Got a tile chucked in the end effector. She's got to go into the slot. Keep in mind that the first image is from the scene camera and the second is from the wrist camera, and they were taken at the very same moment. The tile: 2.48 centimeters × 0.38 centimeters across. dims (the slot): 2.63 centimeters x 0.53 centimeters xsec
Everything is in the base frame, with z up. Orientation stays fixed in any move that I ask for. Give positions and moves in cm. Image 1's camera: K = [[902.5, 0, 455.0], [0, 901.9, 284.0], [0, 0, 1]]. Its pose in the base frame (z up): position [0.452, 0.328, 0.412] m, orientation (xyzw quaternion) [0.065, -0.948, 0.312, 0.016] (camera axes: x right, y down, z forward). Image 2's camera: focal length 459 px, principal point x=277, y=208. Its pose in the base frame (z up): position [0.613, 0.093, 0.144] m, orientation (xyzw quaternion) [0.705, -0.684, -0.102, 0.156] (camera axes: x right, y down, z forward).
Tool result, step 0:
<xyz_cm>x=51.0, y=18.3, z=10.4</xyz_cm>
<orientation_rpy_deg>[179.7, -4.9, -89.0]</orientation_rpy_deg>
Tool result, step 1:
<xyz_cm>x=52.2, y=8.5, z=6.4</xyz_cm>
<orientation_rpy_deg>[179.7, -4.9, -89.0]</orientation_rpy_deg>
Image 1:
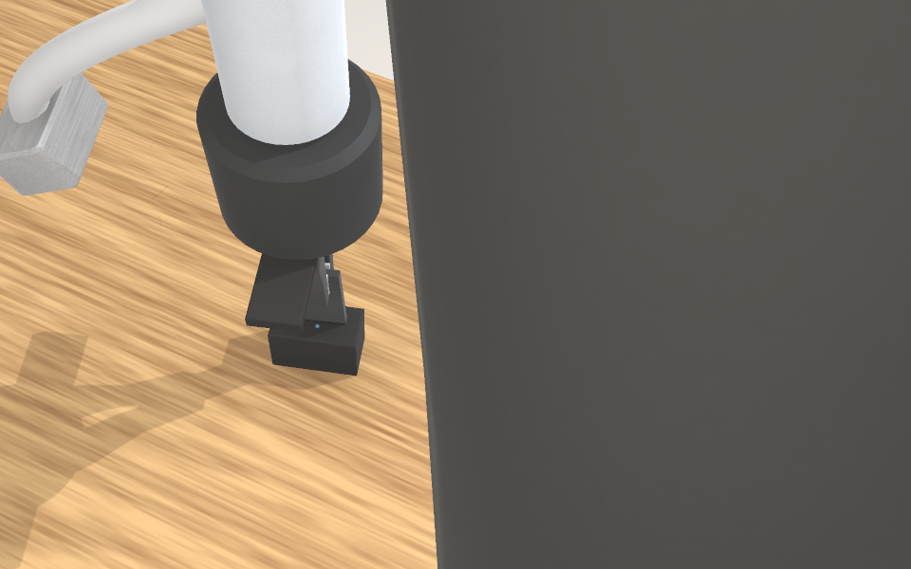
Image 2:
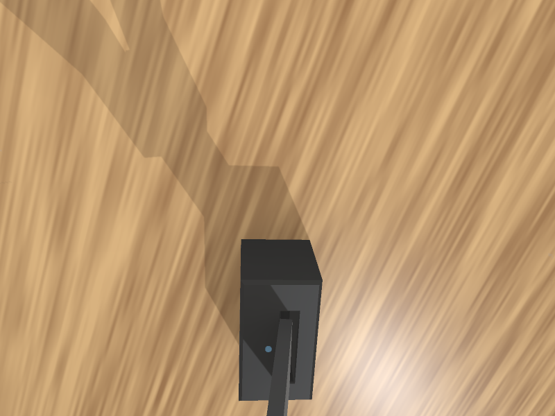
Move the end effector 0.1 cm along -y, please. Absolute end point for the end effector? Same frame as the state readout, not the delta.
x=52.2, y=8.4, z=6.4
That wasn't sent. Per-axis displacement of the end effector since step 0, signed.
x=1.2, y=-9.8, z=-4.0
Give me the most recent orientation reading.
[179.7, -4.9, -89.0]
